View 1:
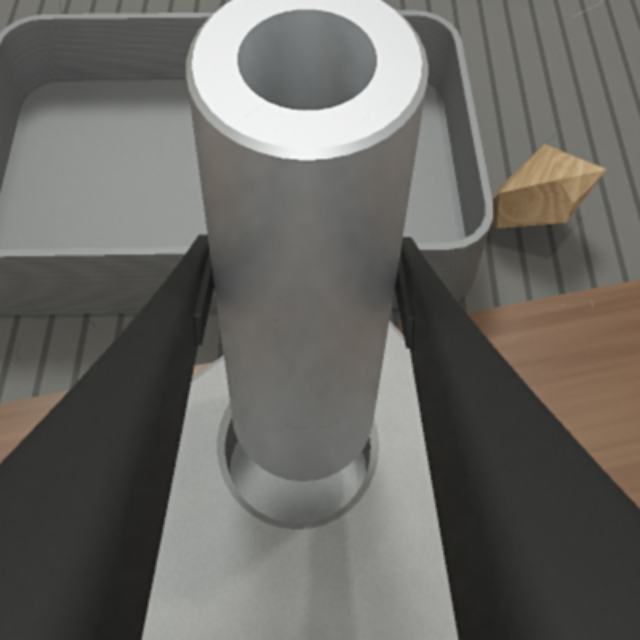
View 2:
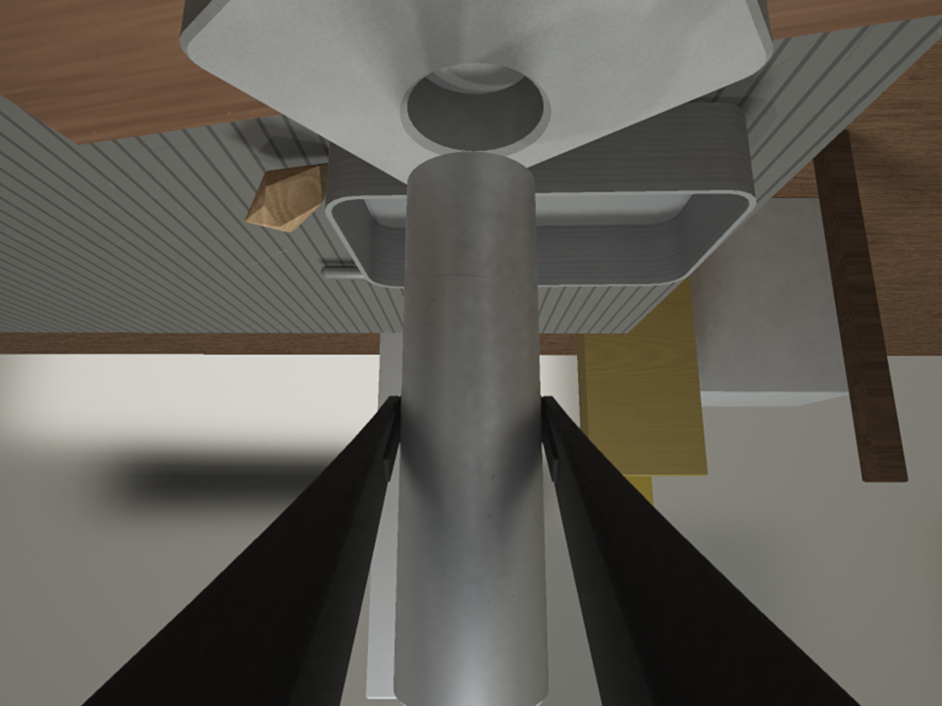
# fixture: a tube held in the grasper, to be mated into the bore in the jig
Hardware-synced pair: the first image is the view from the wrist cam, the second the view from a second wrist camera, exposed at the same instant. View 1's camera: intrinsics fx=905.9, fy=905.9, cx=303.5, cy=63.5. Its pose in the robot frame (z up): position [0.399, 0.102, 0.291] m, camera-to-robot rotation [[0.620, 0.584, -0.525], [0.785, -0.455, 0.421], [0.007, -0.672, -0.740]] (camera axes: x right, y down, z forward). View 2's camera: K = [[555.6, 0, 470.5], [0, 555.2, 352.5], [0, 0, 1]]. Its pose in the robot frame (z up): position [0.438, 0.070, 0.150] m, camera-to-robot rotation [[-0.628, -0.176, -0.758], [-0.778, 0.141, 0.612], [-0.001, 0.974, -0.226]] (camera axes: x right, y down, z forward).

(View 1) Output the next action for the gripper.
It's lined up and straight, so slide it straight in.
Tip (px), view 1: x=303, y=406
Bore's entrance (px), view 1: x=297, y=441
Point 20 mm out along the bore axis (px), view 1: x=298, y=411
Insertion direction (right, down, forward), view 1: [-0.01, 0.67, 0.74]
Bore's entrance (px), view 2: x=475, y=118
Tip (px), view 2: x=471, y=187
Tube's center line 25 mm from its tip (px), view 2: x=471, y=274
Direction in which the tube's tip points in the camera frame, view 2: [0.00, -0.98, 0.22]
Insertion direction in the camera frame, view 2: [0.00, -0.97, 0.23]
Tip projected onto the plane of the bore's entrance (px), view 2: x=471, y=120
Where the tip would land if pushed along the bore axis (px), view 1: x=302, y=438
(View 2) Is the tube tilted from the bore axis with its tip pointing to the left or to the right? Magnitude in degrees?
0°
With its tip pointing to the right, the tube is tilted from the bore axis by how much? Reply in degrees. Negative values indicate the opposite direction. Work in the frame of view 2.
0
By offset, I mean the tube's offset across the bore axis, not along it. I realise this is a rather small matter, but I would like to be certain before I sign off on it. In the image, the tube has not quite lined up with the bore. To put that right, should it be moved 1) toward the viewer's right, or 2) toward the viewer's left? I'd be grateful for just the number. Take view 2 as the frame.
1
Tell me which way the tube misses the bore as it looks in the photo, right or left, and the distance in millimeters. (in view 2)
Left, 1 millimeter
